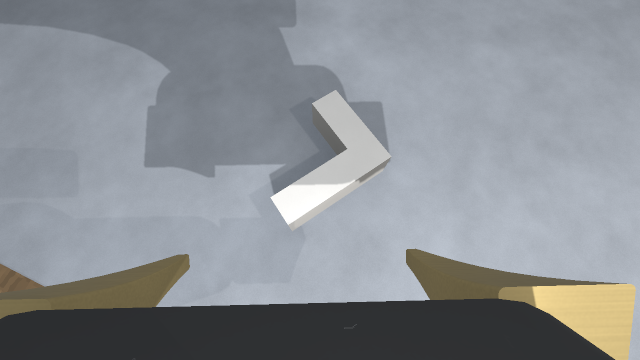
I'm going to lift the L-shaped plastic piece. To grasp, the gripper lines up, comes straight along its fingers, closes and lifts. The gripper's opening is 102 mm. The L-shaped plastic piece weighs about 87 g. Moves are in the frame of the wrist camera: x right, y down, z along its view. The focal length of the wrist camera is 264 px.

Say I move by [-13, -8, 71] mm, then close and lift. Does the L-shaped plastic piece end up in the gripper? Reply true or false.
false
